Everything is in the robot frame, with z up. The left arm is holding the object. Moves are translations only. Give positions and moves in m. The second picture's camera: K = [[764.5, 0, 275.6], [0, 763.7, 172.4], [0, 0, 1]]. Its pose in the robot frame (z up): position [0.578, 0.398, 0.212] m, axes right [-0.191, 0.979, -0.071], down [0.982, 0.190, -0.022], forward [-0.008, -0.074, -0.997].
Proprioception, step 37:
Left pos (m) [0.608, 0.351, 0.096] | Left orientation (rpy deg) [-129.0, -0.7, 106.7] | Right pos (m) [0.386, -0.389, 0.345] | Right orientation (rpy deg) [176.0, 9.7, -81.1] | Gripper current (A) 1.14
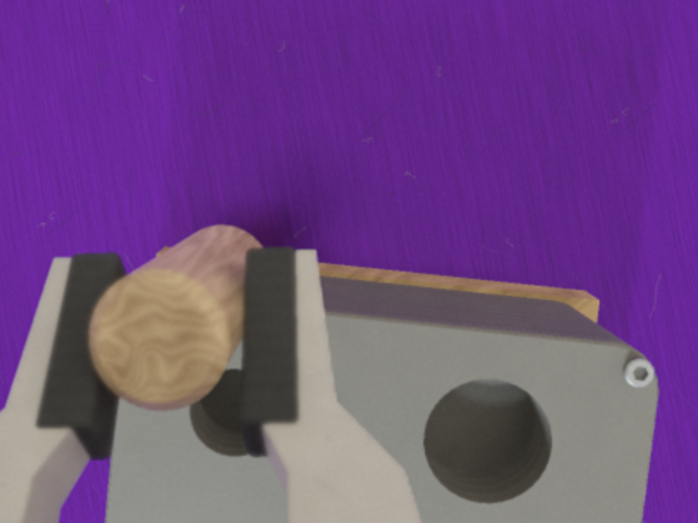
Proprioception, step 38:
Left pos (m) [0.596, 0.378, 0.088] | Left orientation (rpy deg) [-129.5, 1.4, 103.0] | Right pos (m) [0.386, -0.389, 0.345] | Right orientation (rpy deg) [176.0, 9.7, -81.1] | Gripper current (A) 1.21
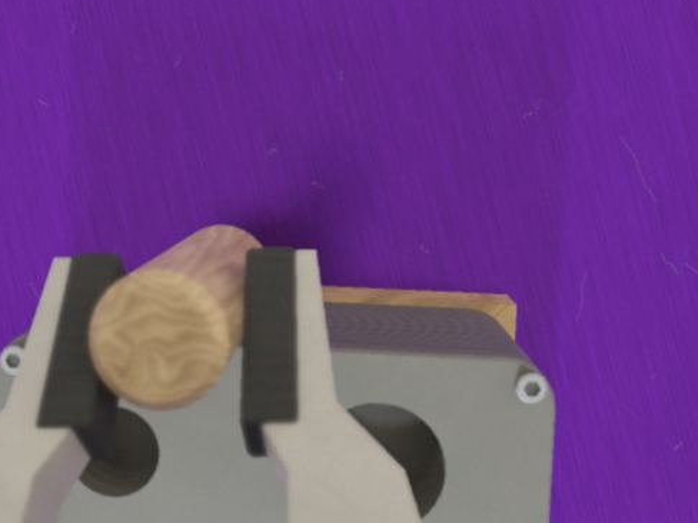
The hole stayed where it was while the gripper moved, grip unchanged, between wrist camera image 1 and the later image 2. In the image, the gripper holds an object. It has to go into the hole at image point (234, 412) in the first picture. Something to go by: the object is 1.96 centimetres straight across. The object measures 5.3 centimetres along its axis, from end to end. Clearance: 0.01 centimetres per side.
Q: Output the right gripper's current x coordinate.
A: 0.386
